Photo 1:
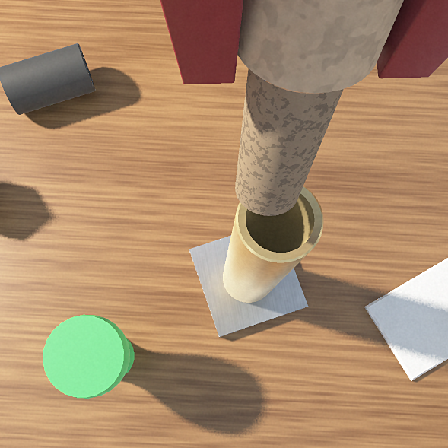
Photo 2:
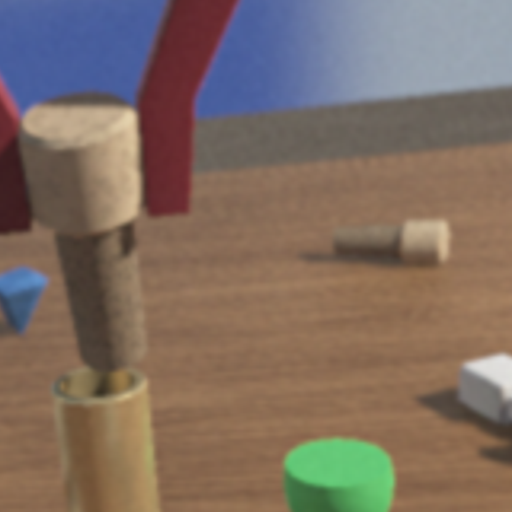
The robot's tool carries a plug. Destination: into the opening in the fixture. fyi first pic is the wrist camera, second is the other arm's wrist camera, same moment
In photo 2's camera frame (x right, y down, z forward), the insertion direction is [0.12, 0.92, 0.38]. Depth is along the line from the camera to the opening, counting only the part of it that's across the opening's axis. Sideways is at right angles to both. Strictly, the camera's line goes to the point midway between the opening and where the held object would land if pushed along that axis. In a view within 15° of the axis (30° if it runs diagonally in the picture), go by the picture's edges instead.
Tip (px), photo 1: (267, 188)
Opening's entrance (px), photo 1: (280, 219)
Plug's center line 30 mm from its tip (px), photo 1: (309, 25)
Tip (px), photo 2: (113, 351)
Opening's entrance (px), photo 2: (98, 382)
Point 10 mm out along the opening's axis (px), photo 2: (91, 328)
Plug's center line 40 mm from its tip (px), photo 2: (78, 133)
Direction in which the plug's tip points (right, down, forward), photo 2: [0.16, 0.77, 0.62]
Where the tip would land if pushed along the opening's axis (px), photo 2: (117, 388)
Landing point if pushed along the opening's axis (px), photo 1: (262, 202)
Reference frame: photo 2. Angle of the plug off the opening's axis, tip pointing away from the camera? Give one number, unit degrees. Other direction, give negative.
15.7
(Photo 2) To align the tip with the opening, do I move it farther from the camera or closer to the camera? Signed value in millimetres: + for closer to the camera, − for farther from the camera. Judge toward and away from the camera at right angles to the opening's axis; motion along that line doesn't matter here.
-3.5
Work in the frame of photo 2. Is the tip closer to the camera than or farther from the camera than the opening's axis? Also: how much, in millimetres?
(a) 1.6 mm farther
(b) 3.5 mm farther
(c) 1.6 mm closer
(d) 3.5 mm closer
d
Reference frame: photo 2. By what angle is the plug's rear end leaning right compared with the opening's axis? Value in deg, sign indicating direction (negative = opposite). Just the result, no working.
-2.5
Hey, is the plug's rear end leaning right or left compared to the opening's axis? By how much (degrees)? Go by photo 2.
Left, 2.5°
